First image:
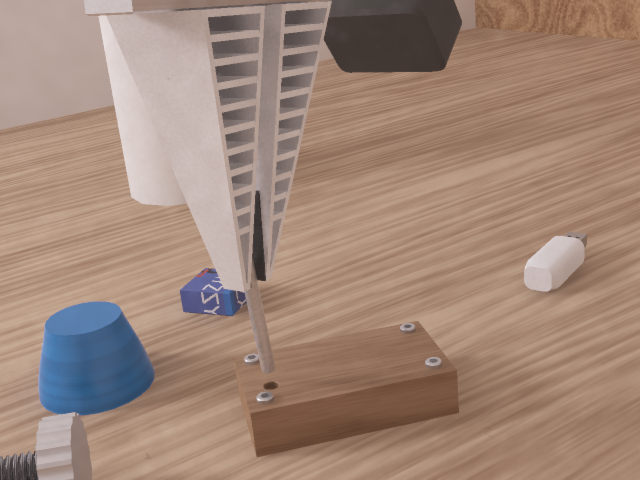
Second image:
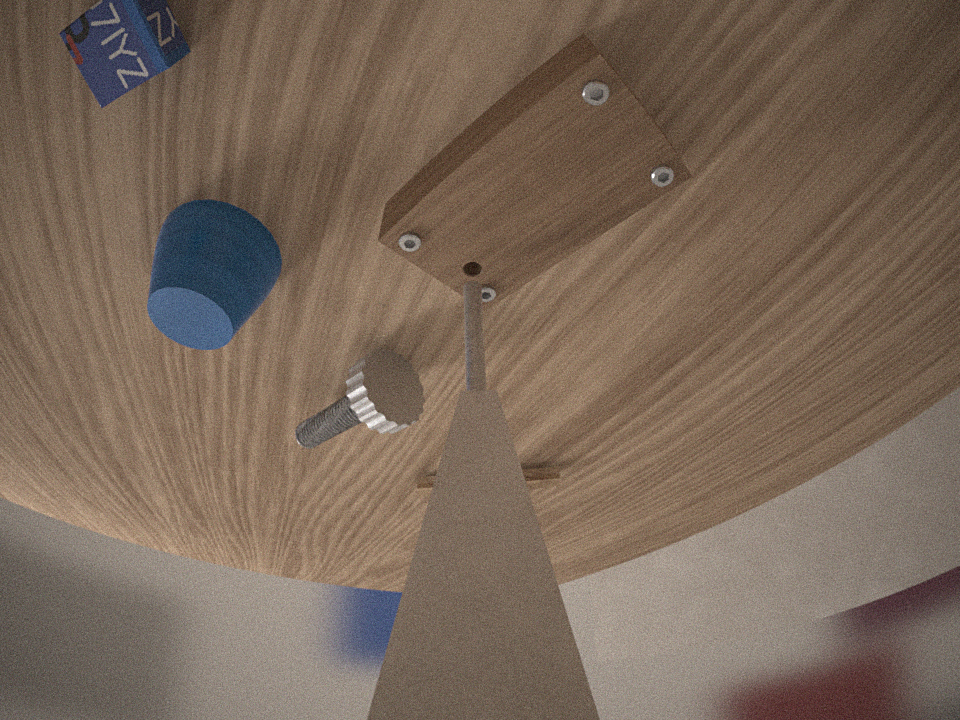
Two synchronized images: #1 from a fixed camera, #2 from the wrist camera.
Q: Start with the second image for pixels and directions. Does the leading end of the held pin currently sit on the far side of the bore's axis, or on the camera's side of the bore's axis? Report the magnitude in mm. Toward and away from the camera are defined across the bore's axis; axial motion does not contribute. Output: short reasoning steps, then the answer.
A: The second image: leading end at [472, 285], bore at [472, 269]
The first image: leading end at [268, 369], bore at [271, 385]
Let g be the gap along the axis, d the offset away from the second image's camera, and s the offset to the right in the second image
s ≈ -0.1 mm
In the second image it looks 3.9 mm out along the axis: 0.69 g + 0.73 d = 3.9
In the first image it looks 4.9 mm out along the axis: 0.87 g - 0.39 d - 0.31 s = 4.9
Solving: g = 5.6 mm, d = 0.0 mm
Answer: 0.0 mm

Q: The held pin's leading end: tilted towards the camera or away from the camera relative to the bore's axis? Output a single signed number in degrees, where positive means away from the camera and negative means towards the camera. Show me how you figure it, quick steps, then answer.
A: If it were straight, the held pin would be seen about 45° from end-on
It's seen about 52° from end-on
Its tail end leans 52 - 45 = 7° away from the camera, so its leading end points towards the camera
Answer: -7
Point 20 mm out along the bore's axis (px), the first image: [263, 327]
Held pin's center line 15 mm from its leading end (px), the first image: [260, 328]
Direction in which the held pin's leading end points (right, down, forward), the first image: [0.15, 0.88, 0.45]
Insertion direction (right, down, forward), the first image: [0.10, 0.93, 0.36]
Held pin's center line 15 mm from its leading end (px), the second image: [474, 338]
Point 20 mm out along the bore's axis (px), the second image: [473, 331]
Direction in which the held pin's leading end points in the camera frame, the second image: [-0.04, -0.87, 0.49]
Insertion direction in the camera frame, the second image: [-0.02, -0.81, 0.59]
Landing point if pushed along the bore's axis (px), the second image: [472, 269]
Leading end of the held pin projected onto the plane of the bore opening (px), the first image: [270, 385]

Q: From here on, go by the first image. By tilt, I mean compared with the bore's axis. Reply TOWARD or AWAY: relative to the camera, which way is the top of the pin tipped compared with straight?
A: TOWARD

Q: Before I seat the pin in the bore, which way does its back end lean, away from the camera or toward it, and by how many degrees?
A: Toward the camera, by 6 degrees.
